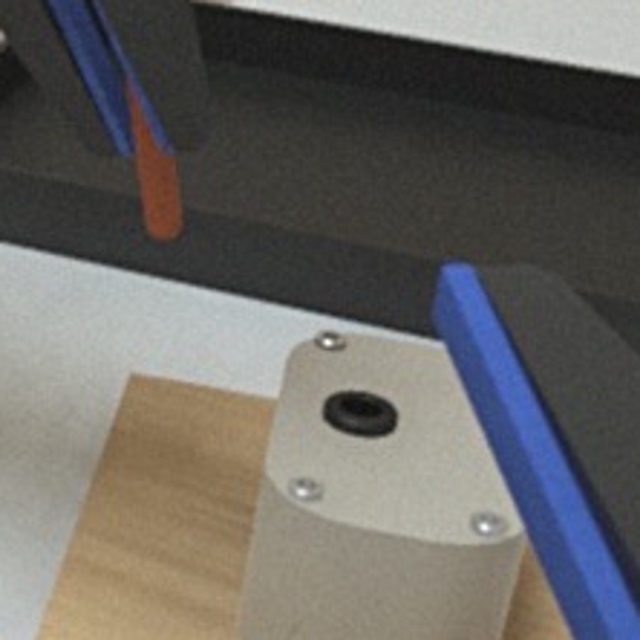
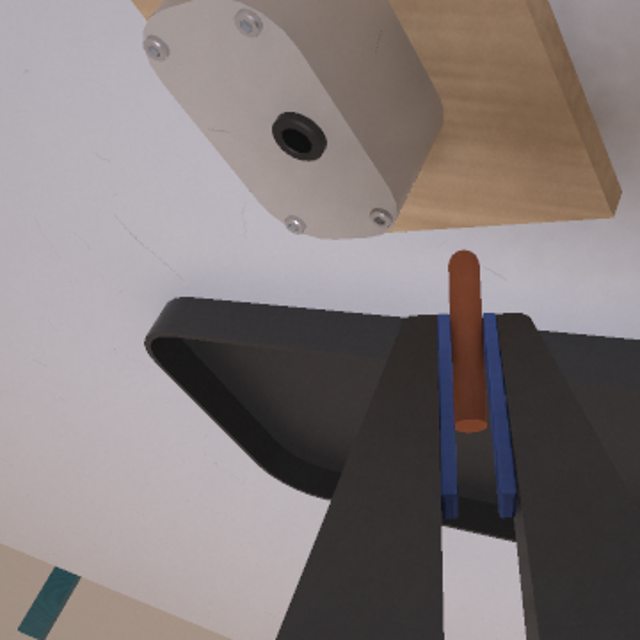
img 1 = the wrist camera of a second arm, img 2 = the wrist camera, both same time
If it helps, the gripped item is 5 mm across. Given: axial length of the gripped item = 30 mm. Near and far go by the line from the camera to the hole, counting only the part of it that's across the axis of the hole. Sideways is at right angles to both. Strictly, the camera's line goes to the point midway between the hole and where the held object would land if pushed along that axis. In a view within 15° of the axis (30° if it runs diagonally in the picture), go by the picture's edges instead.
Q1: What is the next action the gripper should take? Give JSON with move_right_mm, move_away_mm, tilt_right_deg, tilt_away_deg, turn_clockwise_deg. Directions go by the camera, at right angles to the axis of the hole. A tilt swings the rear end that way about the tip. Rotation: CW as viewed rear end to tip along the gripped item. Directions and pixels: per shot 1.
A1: {"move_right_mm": 29.4, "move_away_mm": -18.5, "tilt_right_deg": 17, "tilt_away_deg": -13, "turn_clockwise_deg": 0}
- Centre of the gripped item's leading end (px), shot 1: [166, 238]
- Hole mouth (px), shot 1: [361, 406]
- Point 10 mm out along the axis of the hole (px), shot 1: [375, 339]
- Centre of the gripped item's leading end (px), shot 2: [463, 252]
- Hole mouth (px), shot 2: [296, 142]
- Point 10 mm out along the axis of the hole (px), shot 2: [271, 182]
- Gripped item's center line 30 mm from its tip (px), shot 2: [470, 424]
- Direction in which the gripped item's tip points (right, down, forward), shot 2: [-0.01, -0.89, 0.46]
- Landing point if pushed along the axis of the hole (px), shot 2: [485, 201]
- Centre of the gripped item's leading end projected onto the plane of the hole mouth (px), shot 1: [155, 311]
